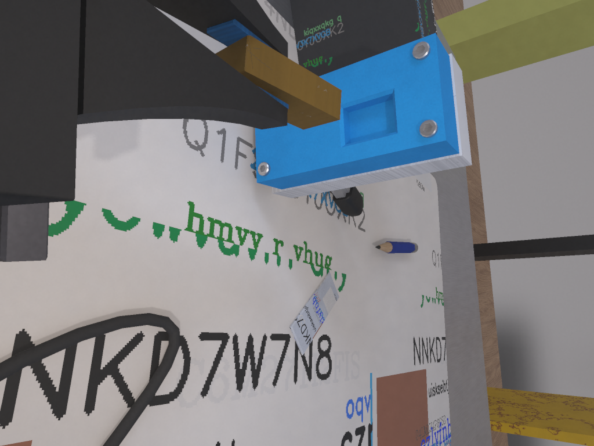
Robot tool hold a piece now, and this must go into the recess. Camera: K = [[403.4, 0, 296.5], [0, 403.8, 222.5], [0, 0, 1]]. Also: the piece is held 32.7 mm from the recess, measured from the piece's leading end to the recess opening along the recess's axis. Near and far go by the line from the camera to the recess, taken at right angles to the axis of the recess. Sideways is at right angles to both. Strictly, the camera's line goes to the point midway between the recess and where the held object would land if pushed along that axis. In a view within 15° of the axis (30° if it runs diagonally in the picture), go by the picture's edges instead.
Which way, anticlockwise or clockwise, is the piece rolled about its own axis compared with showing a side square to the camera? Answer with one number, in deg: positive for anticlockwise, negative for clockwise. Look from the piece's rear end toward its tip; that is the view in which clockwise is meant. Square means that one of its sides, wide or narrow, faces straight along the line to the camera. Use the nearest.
32
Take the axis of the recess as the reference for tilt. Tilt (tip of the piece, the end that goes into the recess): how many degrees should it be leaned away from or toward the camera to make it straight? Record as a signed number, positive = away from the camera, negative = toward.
9°
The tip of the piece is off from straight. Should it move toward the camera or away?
away
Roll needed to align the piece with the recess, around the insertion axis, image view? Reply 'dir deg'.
ccw 5
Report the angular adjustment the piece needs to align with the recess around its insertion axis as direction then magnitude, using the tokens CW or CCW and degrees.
CCW 5
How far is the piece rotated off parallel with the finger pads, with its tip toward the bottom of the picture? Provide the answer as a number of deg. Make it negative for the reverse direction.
6
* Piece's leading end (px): x=322, y=111
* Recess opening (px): x=366, y=118
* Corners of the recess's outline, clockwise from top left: x=341, y=107, x=391, y=92, x=394, y=131, x=343, y=143
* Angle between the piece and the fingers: 16°
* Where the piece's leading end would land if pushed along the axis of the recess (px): x=364, y=137
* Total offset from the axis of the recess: 7.5 mm
